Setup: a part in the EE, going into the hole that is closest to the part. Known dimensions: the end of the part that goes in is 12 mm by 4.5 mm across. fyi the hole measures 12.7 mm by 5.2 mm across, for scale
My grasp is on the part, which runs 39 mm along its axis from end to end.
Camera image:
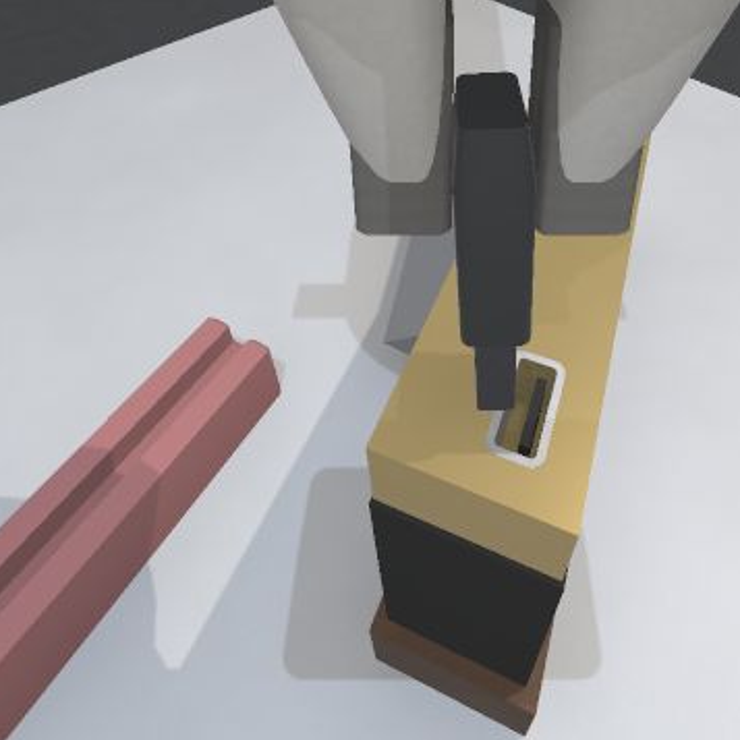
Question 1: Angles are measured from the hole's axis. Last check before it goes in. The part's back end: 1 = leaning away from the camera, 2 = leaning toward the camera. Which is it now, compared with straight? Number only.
1
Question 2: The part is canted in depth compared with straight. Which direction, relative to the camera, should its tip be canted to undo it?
Away from the camera
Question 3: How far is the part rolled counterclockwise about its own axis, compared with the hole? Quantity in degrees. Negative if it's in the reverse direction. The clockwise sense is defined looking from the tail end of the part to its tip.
21.2
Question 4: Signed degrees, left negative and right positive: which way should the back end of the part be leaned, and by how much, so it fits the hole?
+4.6°
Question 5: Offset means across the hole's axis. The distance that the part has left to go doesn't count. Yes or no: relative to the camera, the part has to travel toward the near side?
Yes
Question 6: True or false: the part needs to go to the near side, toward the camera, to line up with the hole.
True
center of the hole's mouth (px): [527, 405]
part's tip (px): [492, 368]
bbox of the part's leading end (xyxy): [473, 330, 515, 412]
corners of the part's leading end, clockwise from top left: [473, 331], [506, 330], [515, 410], [477, 412]
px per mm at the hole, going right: 7.9
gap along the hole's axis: 5 mm
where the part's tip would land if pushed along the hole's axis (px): [490, 388]
